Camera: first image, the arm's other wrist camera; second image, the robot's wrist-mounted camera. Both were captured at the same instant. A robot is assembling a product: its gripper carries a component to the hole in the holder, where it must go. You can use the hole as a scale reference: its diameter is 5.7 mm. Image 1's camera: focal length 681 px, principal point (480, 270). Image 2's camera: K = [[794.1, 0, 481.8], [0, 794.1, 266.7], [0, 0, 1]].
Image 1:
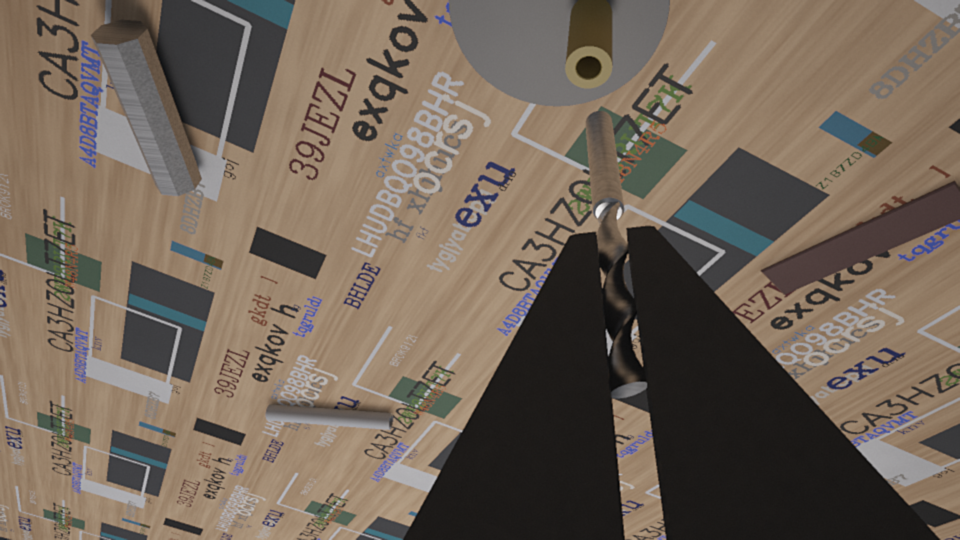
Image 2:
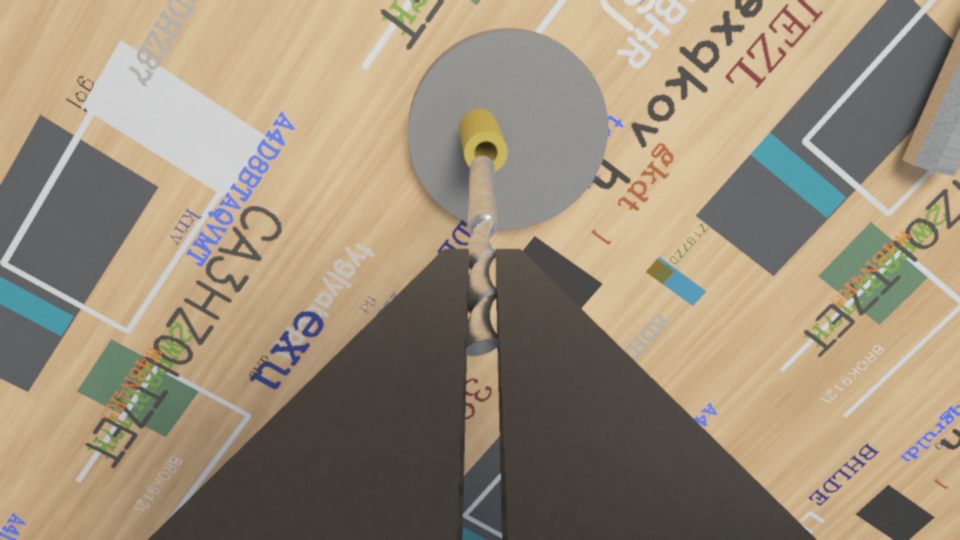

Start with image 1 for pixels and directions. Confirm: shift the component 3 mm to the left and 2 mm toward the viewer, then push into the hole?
Not yet. Swing the component's rear end 4 degrees to the left and 5 degrees away from the viewer, pivoting on its leading end. Then make that move, and push it straight in.
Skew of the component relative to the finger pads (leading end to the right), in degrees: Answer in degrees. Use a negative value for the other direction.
0
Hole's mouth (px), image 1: (588, 67)
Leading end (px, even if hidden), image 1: (598, 121)
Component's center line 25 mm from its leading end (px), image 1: (606, 189)
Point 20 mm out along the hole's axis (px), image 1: (586, 117)
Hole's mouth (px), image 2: (486, 152)
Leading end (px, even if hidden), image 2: (482, 166)
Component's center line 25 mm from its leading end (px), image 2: (482, 213)
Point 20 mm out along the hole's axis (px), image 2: (493, 177)
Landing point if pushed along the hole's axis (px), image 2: (476, 144)
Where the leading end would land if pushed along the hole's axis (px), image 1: (599, 74)
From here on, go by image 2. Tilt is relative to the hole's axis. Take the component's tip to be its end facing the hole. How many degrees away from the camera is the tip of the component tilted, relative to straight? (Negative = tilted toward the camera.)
-3°
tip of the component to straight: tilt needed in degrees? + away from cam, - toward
+3°
